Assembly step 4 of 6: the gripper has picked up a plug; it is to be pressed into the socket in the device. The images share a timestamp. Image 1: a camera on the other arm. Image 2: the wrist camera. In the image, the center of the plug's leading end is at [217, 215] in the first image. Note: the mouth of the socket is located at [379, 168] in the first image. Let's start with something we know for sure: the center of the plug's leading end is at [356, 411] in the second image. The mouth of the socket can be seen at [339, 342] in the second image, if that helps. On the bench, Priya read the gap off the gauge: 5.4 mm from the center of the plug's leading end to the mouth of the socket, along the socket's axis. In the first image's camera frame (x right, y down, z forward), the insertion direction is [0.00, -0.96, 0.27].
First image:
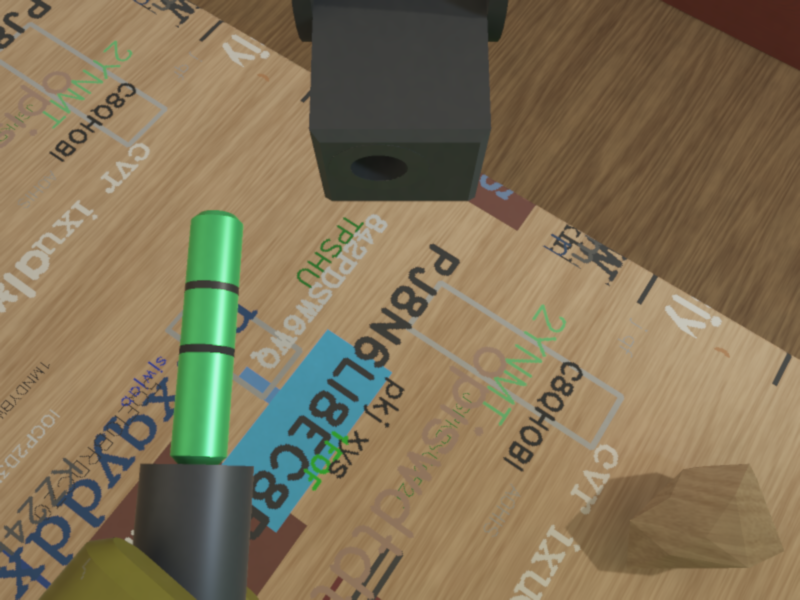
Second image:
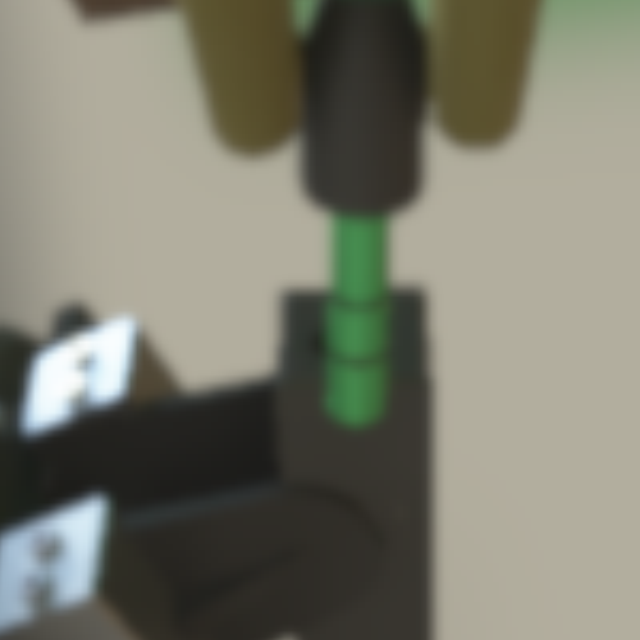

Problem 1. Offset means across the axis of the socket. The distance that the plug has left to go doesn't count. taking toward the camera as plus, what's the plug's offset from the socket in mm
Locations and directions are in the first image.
-5.0 mm
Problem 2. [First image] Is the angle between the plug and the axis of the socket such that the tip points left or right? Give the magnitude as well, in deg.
1° right
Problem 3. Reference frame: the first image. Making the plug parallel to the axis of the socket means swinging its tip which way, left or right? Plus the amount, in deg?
1° left
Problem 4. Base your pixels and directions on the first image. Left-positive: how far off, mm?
19.4 mm
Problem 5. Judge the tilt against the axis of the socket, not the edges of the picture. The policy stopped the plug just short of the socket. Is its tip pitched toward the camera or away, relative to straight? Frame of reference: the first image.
Its tip is pitched toward the camera.
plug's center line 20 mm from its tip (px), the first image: [205, 377]
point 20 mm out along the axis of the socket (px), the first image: [377, 326]
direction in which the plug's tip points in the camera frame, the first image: [0.02, -0.97, 0.23]
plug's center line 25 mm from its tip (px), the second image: [360, 225]
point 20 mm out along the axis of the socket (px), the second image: [332, 205]
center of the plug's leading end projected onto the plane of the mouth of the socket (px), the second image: [357, 448]
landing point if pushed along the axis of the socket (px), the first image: [220, 175]
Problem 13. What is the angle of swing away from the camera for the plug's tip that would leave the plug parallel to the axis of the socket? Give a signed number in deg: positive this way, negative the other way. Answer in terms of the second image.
-1
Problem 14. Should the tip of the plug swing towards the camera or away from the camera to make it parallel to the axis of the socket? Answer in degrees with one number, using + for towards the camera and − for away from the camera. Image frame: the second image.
1
